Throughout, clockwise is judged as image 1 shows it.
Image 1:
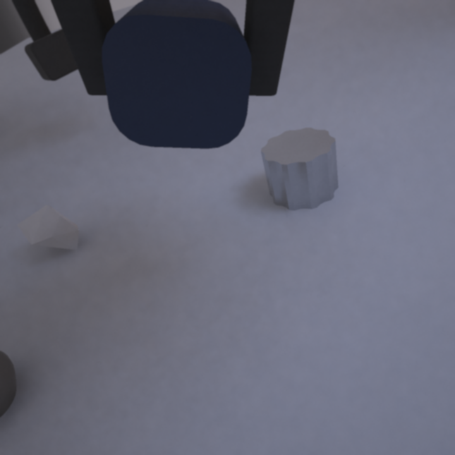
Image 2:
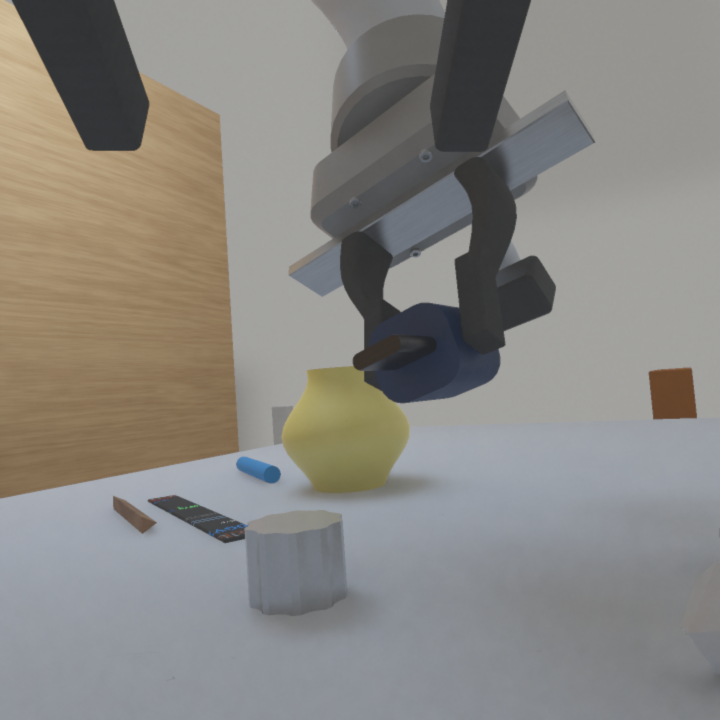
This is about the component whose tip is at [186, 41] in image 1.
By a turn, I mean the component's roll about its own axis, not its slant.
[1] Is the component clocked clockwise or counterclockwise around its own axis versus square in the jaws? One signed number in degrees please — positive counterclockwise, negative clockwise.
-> -3
